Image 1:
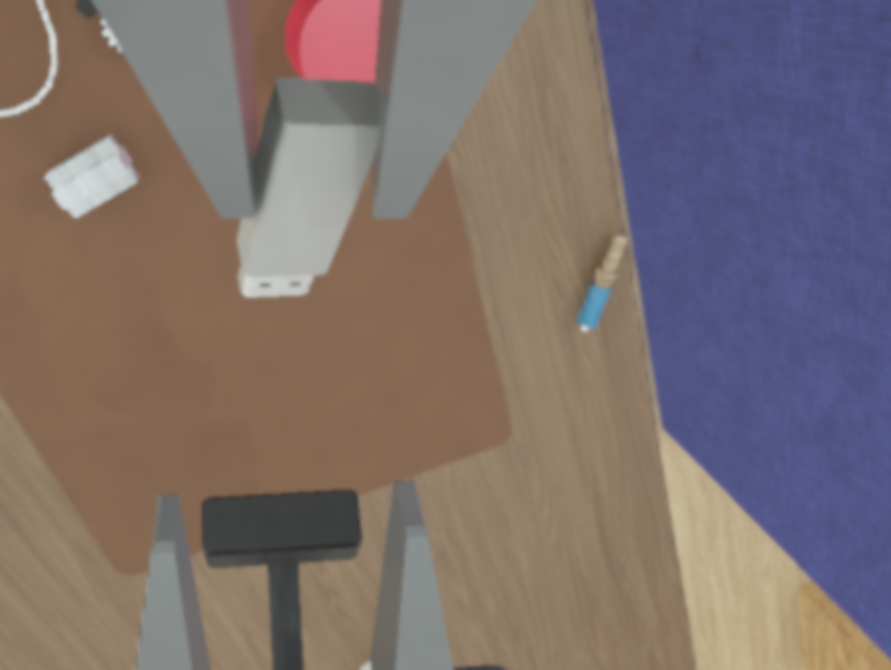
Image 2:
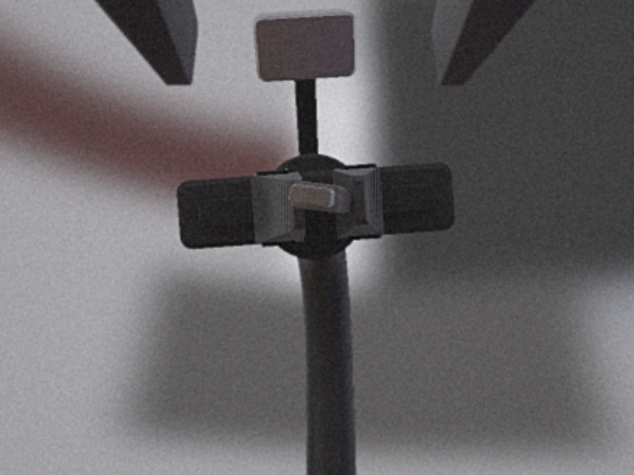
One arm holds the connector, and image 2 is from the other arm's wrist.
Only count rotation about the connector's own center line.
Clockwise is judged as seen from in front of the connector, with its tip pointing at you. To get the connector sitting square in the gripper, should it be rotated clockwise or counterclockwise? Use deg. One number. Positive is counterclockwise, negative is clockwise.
11.6
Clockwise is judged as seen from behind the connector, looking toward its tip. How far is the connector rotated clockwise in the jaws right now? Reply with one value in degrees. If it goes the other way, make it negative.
-11.6
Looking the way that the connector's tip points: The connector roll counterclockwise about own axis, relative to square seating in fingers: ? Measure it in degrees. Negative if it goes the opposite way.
11.6
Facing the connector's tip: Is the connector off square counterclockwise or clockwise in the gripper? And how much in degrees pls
Clockwise, 11.6°
